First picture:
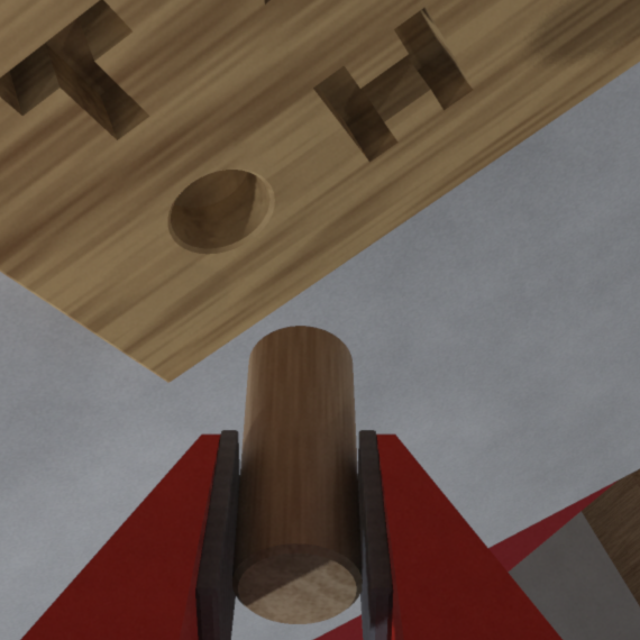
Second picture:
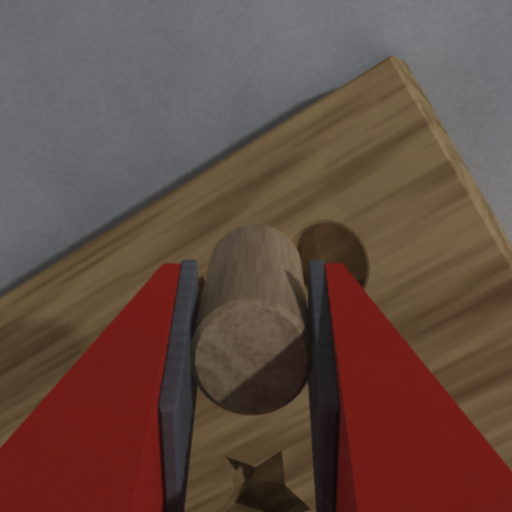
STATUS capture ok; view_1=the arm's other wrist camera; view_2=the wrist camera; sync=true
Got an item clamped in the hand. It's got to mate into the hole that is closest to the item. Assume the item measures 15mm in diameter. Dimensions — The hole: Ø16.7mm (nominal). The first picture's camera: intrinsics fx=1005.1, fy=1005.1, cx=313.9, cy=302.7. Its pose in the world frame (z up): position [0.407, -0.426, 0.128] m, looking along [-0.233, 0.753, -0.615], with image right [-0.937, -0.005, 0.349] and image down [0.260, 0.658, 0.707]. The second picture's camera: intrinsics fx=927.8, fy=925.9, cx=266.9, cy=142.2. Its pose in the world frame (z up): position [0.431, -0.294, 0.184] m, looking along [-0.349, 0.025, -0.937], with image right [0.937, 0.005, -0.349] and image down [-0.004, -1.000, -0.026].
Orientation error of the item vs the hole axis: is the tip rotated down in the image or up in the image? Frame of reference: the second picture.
Up
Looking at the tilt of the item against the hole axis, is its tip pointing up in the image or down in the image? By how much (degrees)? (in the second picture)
16° up
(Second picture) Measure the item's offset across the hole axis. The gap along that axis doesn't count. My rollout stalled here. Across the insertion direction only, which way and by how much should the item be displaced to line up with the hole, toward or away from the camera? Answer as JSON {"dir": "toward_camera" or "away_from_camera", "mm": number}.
{"dir": "toward_camera", "mm": 1.3}
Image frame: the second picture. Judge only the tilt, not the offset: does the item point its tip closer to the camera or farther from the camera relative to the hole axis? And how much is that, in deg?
16° farther
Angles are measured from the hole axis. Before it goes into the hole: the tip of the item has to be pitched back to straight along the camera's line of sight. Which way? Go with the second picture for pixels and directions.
Toward the lens
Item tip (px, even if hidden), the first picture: [300, 362]
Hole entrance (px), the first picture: [222, 212]
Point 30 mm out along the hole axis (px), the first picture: [283, 350]
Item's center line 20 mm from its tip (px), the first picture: [299, 466]
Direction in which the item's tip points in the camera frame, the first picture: [0.00, -0.63, 0.78]
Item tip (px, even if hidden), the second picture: [255, 268]
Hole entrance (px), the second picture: [324, 266]
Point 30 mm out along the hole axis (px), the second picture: [270, 284]
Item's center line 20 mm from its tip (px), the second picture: [253, 308]
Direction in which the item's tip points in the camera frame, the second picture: [0.00, -0.15, 0.99]
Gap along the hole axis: 30.9 mm
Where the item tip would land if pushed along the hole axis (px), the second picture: [313, 252]
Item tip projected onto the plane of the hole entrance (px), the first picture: [236, 221]
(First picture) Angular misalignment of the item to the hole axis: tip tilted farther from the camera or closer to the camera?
Farther
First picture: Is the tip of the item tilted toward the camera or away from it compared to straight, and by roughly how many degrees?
Away from the camera, 15°
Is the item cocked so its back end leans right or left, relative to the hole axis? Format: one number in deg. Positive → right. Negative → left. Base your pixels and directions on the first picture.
-17
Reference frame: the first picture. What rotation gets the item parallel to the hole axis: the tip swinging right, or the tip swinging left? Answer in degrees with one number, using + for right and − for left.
-17
